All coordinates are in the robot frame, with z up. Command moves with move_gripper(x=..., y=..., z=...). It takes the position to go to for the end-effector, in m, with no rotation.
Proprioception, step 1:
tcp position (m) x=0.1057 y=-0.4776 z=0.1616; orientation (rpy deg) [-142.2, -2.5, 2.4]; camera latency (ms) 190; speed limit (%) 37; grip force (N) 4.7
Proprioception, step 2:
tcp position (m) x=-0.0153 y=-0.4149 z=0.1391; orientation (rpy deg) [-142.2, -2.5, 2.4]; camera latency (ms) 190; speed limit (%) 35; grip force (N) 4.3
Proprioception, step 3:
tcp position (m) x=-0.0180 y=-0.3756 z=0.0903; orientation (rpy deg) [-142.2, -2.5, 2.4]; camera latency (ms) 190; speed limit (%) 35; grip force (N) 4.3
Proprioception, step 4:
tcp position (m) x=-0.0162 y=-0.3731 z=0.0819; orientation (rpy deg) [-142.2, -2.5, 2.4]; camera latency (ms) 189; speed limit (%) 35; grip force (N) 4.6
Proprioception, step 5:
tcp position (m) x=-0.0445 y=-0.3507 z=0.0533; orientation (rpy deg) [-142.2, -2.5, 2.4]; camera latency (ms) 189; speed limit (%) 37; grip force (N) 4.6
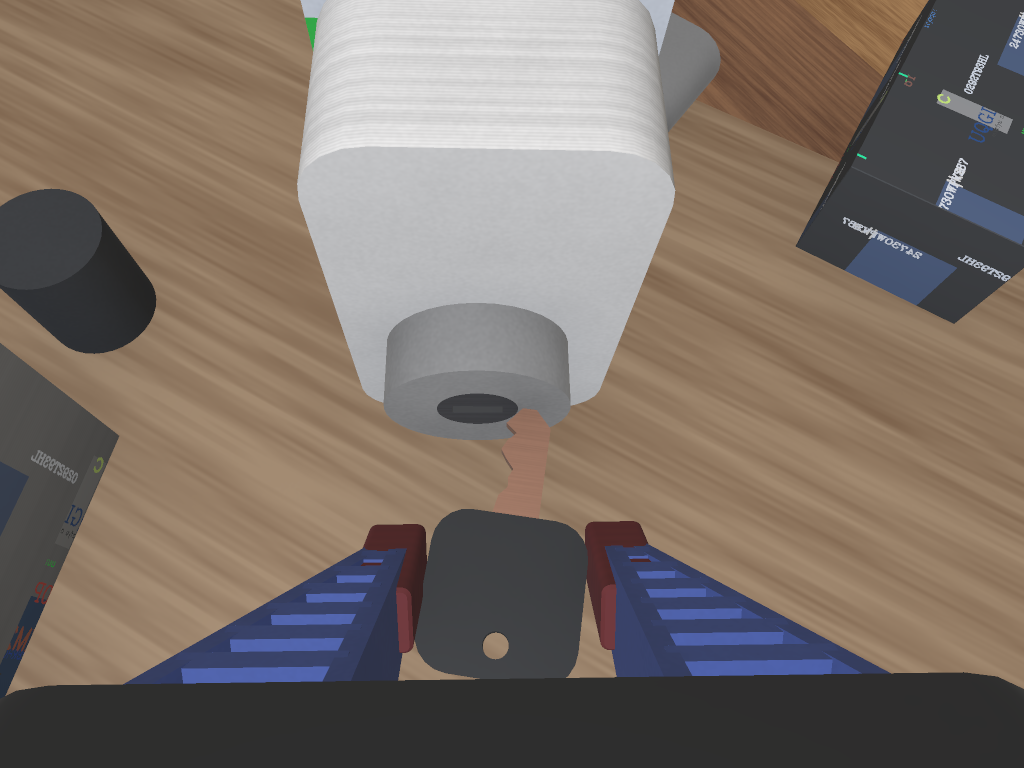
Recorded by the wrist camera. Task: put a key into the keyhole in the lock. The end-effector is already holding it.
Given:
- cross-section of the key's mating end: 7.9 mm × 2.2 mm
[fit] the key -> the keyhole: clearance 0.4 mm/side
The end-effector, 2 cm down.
move_gripper(x=-0.0445, y=-0.3507, z=0.0333)
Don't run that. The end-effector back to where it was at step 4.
move_gripper(x=-0.0162, y=-0.3731, z=0.0819)
